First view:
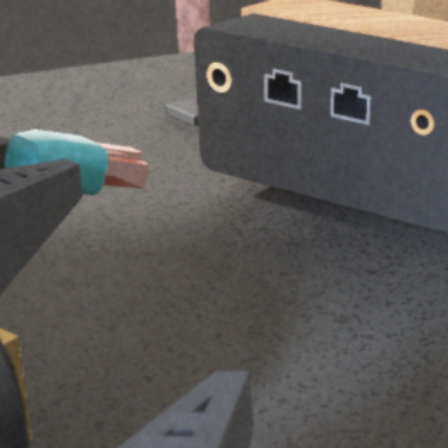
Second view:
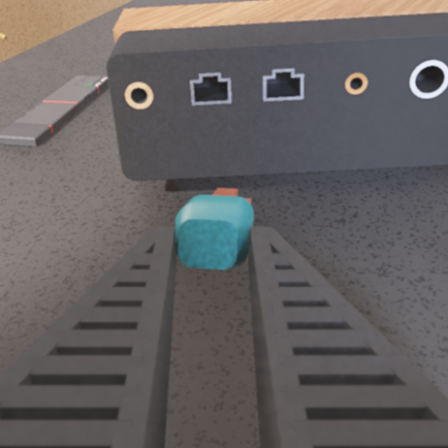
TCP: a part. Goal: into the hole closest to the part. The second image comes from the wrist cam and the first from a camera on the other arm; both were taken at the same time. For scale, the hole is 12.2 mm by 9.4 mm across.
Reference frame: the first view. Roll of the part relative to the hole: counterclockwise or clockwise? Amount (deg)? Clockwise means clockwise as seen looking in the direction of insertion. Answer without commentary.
3° clockwise
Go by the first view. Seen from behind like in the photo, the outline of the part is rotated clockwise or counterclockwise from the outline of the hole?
clockwise
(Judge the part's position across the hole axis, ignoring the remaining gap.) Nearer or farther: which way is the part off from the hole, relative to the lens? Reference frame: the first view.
Nearer
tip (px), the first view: x=132, y=170
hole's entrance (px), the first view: x=282, y=91
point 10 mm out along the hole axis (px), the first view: x=265, y=98
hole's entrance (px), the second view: x=210, y=91
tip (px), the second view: x=227, y=210
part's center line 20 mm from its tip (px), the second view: x=216, y=228
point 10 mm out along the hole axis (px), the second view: x=210, y=102
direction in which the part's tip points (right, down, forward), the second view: [0.14, -0.18, 0.97]
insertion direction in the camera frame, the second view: [0.00, -0.51, 0.86]
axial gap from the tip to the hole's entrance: 77.1 mm
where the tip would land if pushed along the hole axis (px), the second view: x=222, y=97
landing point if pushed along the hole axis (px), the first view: x=293, y=101
